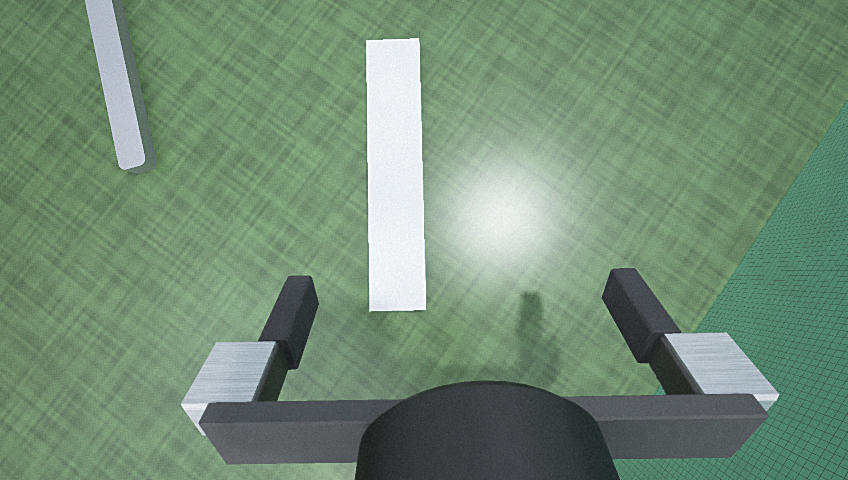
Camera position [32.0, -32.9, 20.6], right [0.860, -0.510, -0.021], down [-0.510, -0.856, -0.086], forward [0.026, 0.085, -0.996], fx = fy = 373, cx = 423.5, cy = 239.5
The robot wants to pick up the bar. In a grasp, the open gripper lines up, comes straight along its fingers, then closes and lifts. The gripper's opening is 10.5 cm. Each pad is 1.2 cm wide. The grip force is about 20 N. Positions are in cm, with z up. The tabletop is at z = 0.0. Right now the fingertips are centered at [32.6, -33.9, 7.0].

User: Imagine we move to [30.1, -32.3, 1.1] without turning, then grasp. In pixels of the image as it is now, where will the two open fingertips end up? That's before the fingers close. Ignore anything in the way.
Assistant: [294, 282] and [495, 277]

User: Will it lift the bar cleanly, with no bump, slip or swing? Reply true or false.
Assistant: true
